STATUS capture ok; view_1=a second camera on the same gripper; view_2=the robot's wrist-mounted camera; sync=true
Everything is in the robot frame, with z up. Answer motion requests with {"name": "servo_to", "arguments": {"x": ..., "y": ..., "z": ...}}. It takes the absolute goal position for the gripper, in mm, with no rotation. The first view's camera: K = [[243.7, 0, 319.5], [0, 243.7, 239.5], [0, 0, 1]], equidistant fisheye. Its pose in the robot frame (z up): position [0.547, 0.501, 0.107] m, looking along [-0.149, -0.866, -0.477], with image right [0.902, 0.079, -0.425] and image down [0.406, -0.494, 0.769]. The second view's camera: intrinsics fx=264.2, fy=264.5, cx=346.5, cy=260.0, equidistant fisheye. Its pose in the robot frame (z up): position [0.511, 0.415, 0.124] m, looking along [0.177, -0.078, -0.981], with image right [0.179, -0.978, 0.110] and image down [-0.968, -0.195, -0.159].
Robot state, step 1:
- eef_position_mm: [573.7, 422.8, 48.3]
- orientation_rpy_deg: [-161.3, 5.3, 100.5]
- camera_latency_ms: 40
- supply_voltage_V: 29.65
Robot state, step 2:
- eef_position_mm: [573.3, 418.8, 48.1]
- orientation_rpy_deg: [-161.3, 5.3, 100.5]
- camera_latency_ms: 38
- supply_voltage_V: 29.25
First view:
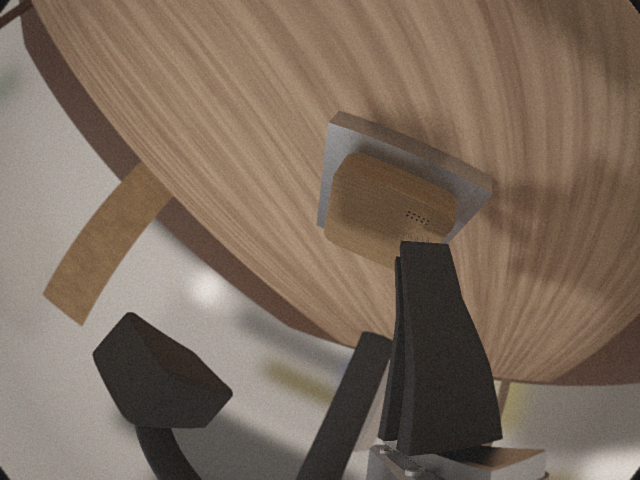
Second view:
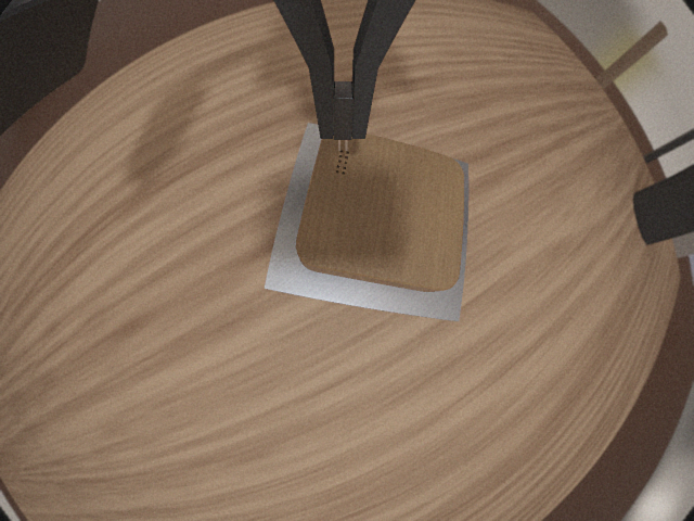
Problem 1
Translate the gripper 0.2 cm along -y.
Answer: {"name": "servo_to", "arguments": {"x": 573.3, "y": 416.8, "z": 48.1}}
